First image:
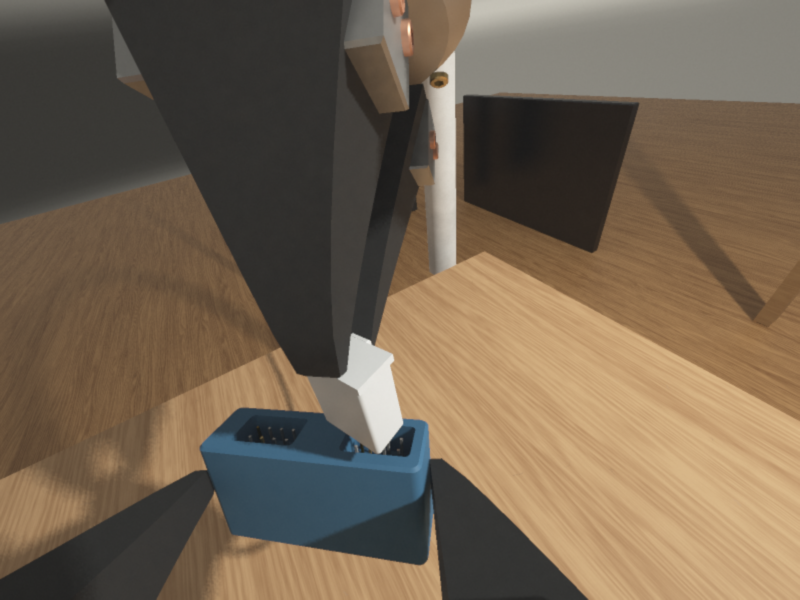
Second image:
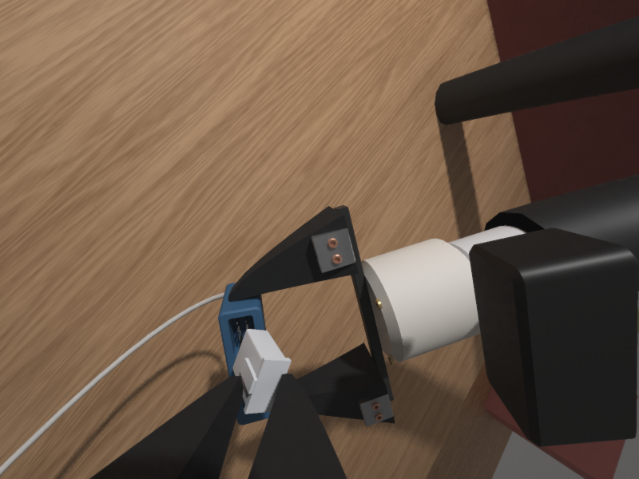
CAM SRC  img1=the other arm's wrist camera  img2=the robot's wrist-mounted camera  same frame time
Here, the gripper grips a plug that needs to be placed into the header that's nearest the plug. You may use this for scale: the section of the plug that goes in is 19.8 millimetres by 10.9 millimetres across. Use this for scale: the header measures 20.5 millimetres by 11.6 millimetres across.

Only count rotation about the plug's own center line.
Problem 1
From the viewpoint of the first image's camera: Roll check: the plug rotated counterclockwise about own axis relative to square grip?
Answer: no
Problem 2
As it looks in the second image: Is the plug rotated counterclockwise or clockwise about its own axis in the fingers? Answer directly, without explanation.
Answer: clockwise
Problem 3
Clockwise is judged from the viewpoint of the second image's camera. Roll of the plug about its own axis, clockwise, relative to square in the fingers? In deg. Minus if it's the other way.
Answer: 28
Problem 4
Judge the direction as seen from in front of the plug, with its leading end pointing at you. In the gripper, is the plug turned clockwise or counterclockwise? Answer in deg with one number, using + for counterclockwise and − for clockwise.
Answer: 28
